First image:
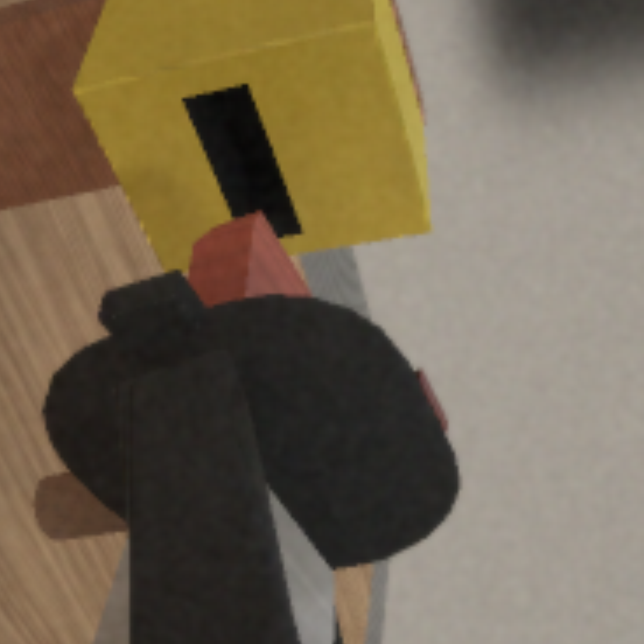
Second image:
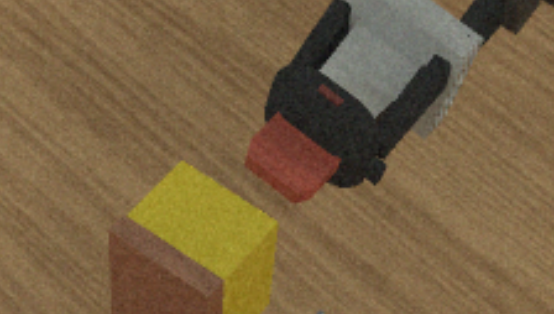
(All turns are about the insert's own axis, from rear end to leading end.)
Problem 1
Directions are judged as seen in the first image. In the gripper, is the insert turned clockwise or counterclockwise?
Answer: Counterclockwise
